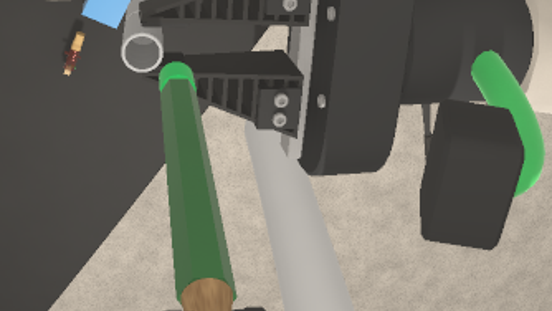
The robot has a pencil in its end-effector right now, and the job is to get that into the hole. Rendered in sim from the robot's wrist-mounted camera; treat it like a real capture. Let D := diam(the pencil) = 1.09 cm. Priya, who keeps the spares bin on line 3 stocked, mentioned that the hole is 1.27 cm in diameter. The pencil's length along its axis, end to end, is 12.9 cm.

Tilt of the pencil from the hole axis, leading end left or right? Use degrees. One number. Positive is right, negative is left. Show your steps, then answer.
Leading end at (175, 76)
50 mm back along its center line: (186, 151)
If it were straight, that would be at (182, 150)
The difference has a component of 3.9 px right
At about 4.01 px/mm, that's 3.9 / 4.01 = 1.0 mm
Its back end leans asin(1.0 / 50) = 1° that way, so its leading end points left
Answer: -1
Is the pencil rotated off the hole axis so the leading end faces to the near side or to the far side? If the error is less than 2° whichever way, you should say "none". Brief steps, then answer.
If it were straight, the pencil would be seen about 22° from end-on
It's seen about 22° from end-on
Its back end leans 22 - 22 = 0°
Answer: none
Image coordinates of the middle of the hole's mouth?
(142, 53)
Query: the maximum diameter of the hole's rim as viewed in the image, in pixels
35 px
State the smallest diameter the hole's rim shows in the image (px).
33 px
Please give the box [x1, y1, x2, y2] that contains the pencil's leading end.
[162, 63, 189, 89]
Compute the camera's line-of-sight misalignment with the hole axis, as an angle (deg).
20°
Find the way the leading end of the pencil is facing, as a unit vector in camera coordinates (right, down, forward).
[-0.03, -0.35, 0.94]
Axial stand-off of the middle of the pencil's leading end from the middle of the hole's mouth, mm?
27.6 mm
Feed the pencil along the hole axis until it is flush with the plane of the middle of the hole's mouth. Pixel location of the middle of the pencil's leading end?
(173, 48)
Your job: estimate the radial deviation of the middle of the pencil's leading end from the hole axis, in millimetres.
11.3 mm
